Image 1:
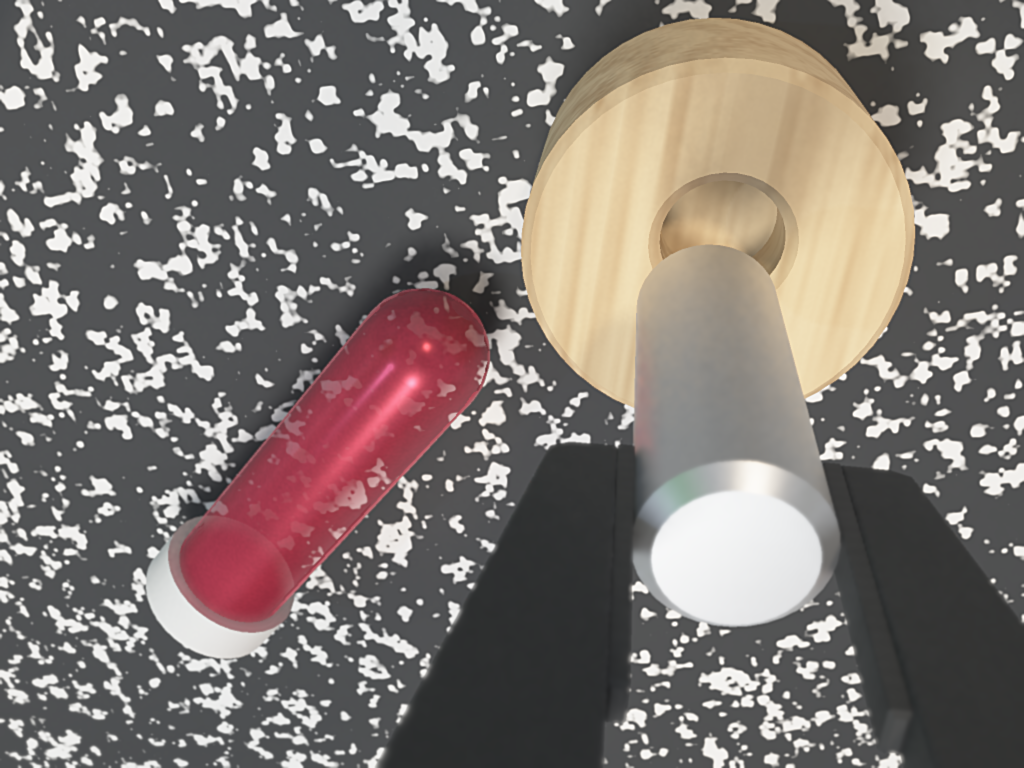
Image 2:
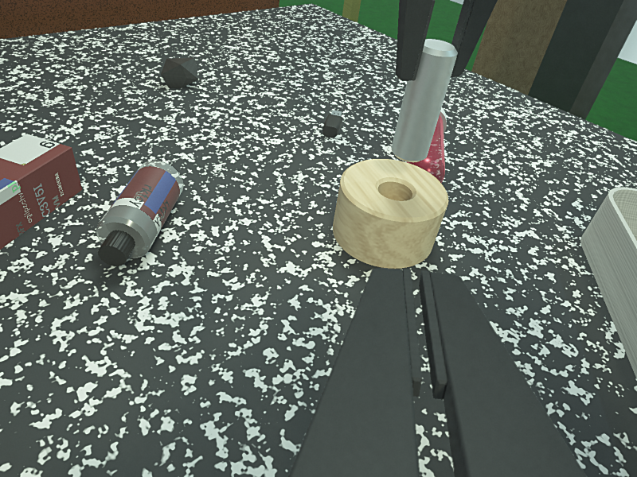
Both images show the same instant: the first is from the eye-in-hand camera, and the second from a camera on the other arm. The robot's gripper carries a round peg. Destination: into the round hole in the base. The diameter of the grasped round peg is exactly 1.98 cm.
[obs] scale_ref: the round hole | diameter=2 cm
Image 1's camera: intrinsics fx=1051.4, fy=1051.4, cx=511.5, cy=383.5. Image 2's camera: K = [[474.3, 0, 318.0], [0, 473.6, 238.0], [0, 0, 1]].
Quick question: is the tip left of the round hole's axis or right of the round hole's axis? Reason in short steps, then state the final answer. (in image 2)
Tip at (408, 154), round hole at (395, 188)
Gap along the axis ≈ 20.9 mm
Pushed straight in, it lands at (399, 186)
Its miss has a component of 3.2 px right
Scale that way ≈ 1.77 px/mm
Offset = 3.2 / 1.77 = 1.8 mm
So: right
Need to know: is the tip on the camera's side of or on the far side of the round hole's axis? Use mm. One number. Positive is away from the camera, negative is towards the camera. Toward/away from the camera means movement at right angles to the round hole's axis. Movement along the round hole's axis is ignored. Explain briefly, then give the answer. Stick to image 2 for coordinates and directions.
Image 2: tip at (408, 154), round hole at (395, 188)
Image 1: tip at (705, 304), round hole at (722, 244)
Let g be the gap along the axis, d the offset away from image 2's camera, and s the offset to the right in image 2
s ≈ 1.8 mm
In image 2 it looks 19.5 mm out along the axis: 0.85 g + 0.53 d = 19.5
In image 1 it looks -3.7 mm across the axis (right is positive): -0.85 d - 0.53 s = -3.7
Solving: g = 20.9 mm, d = 3.2 mm
So: +3.2
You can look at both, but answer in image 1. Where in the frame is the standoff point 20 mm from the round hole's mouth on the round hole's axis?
(731, 295)
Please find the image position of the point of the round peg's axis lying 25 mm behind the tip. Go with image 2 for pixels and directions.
(419, 112)
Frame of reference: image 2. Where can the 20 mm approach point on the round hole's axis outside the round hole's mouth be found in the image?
(403, 158)
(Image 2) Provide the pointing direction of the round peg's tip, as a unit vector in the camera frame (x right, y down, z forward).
[-0.11, 0.76, 0.64]
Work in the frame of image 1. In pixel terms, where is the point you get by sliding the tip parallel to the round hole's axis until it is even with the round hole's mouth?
(699, 250)
